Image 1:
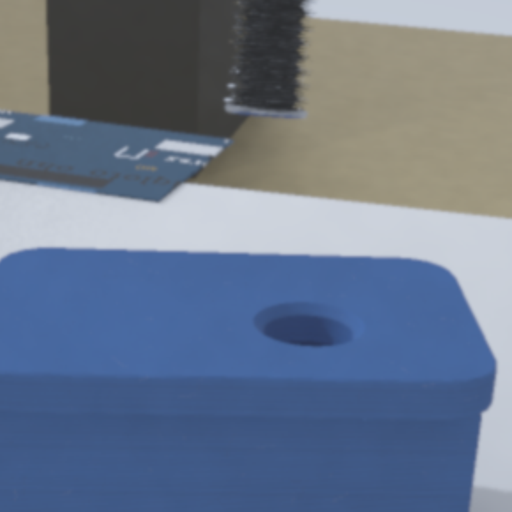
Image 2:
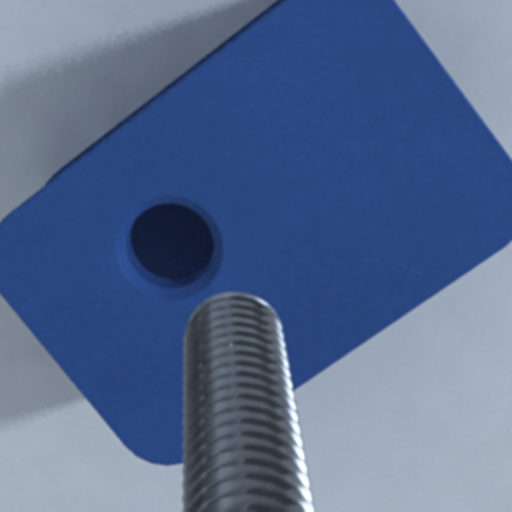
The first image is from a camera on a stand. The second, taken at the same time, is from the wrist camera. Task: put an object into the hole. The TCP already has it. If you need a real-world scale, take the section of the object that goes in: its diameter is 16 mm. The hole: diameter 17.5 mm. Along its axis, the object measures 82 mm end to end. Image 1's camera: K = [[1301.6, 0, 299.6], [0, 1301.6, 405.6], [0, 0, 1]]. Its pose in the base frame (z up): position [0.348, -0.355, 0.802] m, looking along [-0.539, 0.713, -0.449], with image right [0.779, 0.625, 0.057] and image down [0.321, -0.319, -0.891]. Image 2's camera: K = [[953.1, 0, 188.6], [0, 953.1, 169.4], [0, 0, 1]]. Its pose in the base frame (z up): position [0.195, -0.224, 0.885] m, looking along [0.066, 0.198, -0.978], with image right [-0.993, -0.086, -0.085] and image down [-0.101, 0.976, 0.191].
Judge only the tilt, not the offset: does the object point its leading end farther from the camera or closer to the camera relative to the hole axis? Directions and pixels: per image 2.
Closer
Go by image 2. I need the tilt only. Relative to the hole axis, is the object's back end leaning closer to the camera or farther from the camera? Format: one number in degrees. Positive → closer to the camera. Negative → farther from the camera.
-9
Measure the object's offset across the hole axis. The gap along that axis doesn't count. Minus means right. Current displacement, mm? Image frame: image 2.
-15 mm
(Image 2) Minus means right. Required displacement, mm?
15 mm
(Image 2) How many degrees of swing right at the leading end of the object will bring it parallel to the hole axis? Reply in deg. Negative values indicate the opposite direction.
+7
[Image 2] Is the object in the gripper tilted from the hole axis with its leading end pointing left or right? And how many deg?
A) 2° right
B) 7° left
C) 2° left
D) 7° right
B
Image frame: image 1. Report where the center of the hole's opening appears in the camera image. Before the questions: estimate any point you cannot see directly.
(309, 323)
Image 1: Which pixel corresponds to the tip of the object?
(266, 114)
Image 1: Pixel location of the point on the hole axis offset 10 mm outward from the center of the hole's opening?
(312, 274)
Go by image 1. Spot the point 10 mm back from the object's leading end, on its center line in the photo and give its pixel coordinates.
(270, 59)
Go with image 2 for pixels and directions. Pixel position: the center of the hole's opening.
(169, 248)
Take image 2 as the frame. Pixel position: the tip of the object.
(233, 332)
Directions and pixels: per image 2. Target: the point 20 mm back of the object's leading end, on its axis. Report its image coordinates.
(239, 408)
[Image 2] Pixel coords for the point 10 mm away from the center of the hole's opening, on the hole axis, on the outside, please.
(163, 263)
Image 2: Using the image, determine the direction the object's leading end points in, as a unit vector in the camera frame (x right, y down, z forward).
[0.00, -0.37, 0.93]
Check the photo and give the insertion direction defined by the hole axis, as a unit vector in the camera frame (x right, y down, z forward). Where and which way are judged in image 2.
[0.08, -0.19, 0.98]
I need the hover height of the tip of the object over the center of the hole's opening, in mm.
37
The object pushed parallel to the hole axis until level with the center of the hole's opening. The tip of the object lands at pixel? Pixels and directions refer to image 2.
(240, 265)
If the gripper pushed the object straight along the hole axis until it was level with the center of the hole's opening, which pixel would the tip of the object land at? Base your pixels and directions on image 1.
(257, 300)
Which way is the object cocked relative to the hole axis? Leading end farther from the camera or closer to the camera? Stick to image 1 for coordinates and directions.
Closer
